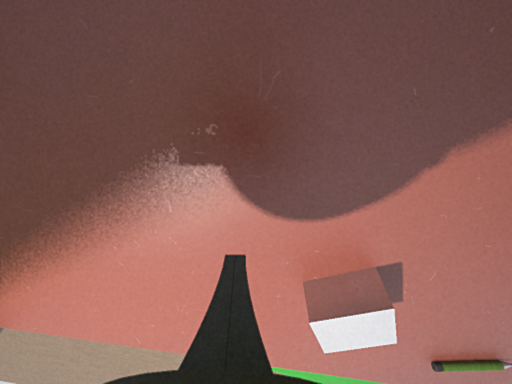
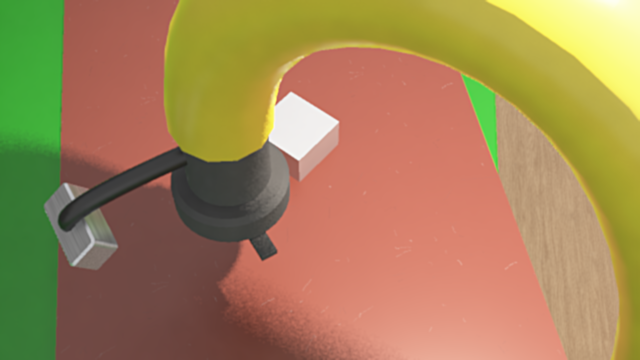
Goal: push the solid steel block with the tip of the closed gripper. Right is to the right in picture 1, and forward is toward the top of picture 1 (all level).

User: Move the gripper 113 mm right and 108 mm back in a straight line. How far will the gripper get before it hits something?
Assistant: All the way
